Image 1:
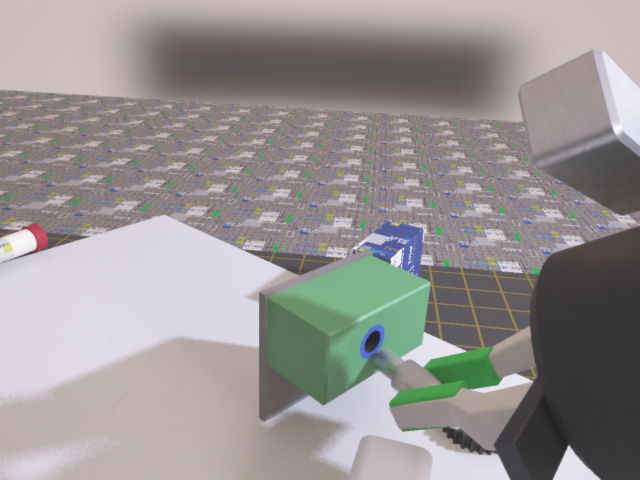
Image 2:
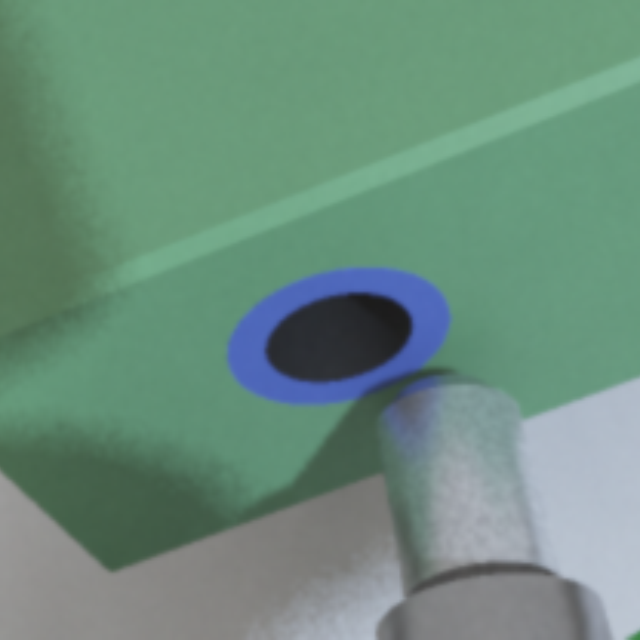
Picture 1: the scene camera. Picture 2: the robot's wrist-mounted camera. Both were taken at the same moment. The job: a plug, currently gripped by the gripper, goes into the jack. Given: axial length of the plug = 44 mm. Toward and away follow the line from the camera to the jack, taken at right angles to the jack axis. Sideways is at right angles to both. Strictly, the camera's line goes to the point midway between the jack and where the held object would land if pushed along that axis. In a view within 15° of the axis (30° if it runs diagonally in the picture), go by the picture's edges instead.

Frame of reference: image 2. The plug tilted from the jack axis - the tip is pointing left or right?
Right

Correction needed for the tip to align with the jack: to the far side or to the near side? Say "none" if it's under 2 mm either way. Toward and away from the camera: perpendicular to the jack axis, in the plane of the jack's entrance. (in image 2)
Near side

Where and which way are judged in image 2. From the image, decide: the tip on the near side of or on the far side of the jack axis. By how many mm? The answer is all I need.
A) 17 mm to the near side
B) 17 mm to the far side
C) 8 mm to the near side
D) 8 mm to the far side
D

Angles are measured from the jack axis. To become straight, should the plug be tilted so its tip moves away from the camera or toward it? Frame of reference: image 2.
It should be tilted so its tip moves away from the camera.

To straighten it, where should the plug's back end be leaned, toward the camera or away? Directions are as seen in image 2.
It should be leaned toward the camera.

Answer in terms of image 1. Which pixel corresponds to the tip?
(380, 357)

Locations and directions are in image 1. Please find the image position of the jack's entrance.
(372, 341)

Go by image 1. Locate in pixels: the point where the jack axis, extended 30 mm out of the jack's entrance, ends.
(431, 375)

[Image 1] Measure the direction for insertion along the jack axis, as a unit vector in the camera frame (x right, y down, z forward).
[-0.69, -0.31, 0.66]

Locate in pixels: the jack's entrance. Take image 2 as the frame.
(339, 338)

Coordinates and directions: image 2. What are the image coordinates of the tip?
(443, 399)

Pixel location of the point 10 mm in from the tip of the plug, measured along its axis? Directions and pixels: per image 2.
(475, 553)

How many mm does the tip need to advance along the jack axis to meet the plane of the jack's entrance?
2 mm

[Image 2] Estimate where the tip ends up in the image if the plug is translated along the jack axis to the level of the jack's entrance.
(436, 379)

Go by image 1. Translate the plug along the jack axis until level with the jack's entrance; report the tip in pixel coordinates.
(377, 355)
